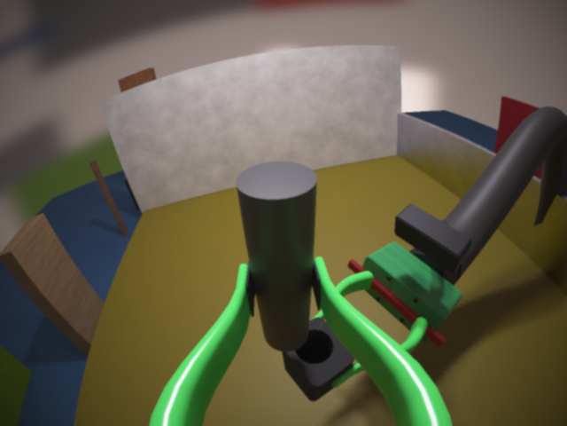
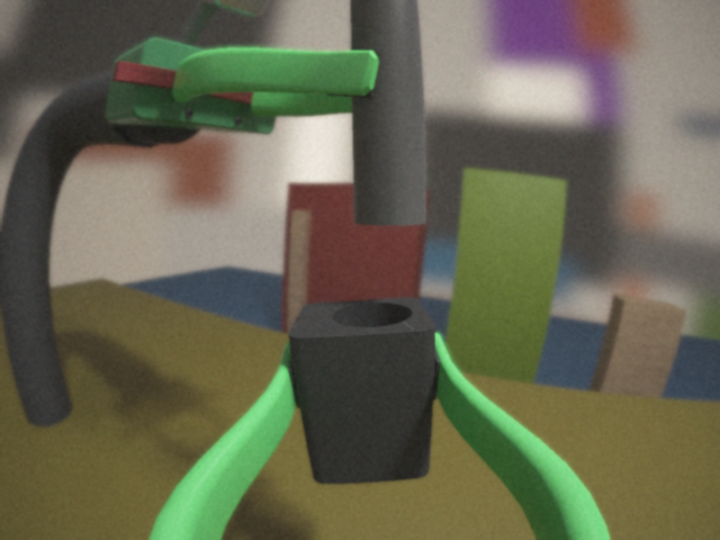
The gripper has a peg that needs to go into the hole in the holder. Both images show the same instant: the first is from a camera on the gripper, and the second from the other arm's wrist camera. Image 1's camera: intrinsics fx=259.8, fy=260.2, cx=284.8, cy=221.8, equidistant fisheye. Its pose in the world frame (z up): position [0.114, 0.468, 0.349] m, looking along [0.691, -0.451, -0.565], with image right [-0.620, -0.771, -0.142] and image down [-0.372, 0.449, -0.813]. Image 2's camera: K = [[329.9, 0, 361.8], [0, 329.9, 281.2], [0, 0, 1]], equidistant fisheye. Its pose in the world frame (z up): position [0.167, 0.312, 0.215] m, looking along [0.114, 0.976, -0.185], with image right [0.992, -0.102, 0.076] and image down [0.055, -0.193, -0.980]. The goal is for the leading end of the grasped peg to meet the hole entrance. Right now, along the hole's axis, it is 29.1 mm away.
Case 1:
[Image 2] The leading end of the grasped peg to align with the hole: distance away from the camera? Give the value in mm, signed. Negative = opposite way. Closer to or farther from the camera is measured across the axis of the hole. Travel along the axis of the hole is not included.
-16.3
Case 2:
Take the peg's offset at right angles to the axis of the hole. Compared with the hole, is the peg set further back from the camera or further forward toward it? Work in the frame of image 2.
Further back
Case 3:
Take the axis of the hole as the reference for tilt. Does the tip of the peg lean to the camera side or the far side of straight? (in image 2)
It leans to the far side, by 2°.
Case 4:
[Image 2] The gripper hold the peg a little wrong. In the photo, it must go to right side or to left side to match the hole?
Left side
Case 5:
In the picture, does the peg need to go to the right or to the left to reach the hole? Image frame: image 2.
It needs to go to the left.
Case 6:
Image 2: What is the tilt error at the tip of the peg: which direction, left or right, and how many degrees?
Left, 2°
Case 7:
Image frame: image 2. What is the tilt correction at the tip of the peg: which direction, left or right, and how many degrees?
Right, 2°
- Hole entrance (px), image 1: (314, 346)
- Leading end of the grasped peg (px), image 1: (286, 331)
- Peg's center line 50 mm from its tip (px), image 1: (282, 278)
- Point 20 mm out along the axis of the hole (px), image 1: (315, 334)
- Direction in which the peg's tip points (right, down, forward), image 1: [0.03, 0.80, 0.61]
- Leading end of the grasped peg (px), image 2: (390, 222)
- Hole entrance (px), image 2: (372, 313)
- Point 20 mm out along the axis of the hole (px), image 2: (369, 253)
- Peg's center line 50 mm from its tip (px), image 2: (387, 89)
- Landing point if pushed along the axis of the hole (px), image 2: (393, 299)
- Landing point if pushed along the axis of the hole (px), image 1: (288, 349)
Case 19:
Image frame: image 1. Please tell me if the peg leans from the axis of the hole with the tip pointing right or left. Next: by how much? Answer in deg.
Left, 1°
